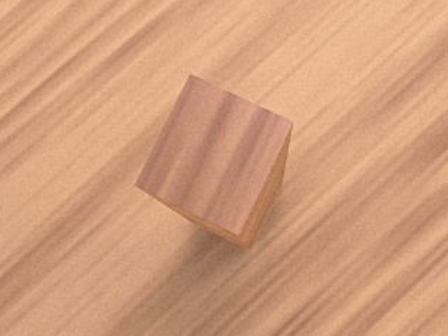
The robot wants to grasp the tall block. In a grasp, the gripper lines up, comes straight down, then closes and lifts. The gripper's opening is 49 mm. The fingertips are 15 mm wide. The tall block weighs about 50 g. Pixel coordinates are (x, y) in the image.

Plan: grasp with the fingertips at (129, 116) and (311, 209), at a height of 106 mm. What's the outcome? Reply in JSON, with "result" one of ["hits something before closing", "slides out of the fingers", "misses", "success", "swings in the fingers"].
{"result": "success"}
